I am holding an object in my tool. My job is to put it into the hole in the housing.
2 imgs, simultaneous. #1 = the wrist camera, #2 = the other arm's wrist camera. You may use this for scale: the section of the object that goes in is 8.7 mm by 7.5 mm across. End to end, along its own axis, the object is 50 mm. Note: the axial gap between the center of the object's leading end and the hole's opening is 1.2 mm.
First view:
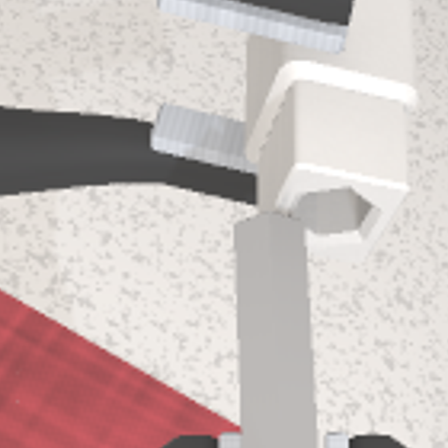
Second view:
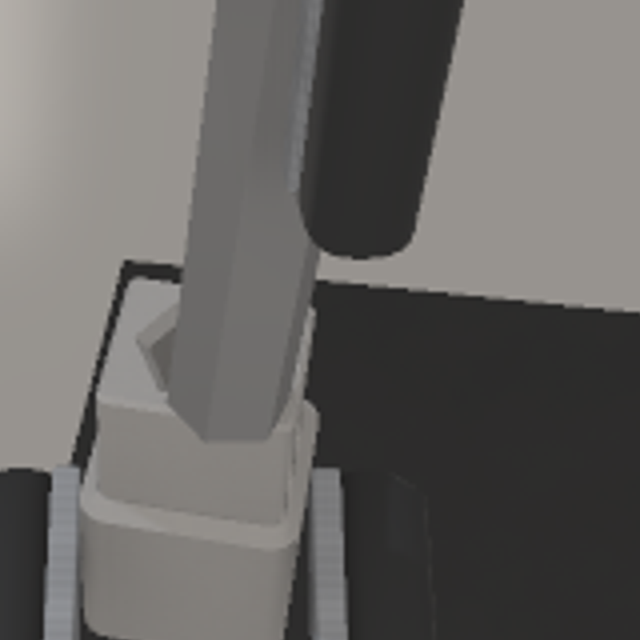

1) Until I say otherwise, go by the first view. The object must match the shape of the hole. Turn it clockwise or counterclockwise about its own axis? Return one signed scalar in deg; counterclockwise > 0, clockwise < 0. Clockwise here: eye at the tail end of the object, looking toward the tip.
-18

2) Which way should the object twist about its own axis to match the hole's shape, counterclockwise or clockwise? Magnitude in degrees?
18 degrees clockwise

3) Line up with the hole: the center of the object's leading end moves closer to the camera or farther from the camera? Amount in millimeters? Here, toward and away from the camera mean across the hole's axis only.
0.2 mm closer

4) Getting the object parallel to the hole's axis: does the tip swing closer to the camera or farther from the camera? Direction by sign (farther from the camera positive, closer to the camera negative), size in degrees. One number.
4

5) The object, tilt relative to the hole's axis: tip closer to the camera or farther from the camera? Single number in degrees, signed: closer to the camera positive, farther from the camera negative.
4

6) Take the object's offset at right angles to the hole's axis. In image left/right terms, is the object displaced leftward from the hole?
Yes

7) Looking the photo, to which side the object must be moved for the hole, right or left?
Right

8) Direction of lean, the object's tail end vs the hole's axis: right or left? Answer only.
right

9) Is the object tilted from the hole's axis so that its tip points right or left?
left
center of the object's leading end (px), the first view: (269, 230)
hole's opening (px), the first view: (331, 218)
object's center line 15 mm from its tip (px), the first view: (275, 355)
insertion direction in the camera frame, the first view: [0.00, -0.90, 0.43]
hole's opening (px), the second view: (208, 348)
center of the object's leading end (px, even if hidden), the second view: (227, 406)
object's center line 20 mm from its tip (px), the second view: (266, 177)
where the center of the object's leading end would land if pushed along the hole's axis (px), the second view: (226, 418)
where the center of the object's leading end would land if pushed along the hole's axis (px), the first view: (269, 220)
